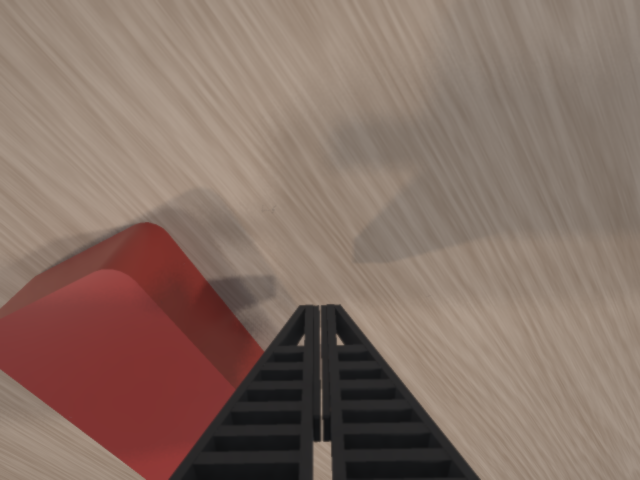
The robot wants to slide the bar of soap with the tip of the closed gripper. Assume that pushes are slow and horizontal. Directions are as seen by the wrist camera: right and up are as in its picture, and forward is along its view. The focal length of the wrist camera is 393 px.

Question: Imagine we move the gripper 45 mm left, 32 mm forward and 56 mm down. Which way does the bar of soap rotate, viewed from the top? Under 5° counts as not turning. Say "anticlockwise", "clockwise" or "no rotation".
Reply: clockwise
